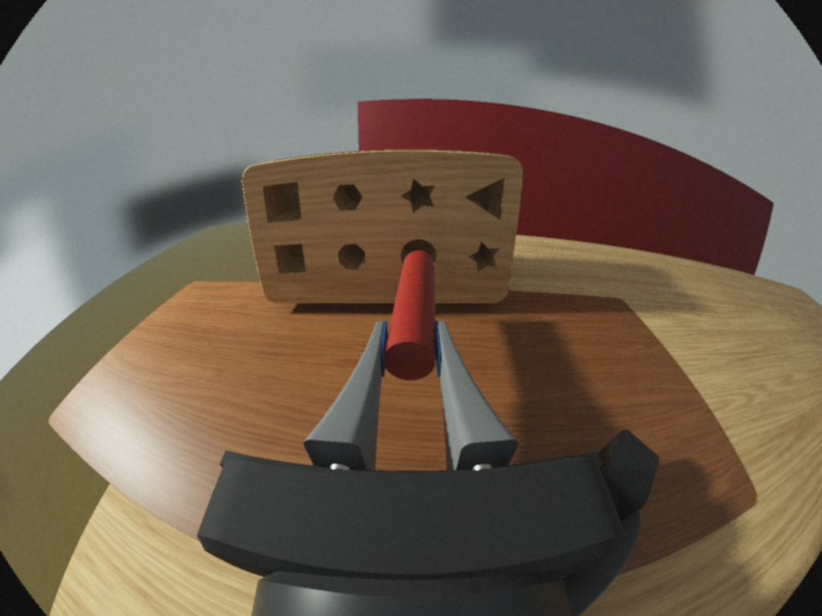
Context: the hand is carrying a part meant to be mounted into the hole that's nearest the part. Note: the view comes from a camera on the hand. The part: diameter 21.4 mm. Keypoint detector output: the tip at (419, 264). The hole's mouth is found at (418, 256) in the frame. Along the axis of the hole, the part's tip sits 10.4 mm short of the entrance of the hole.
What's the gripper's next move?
Tilt the part's back end 4 degrees to the right, pivoting on its tip. Move the part 2 mm toward the viewer. Then push it straight in.

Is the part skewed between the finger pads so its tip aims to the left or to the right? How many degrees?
4 degrees right

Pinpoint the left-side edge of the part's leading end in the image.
(403, 265)

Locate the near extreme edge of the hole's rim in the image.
(417, 239)

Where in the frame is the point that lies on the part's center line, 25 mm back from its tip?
(417, 280)

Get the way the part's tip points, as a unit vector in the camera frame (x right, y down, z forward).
[0.06, -0.52, 0.85]

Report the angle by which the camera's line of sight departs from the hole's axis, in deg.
21

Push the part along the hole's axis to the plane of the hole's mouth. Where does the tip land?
(418, 259)

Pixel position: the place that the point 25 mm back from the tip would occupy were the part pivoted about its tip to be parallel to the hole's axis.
(420, 279)
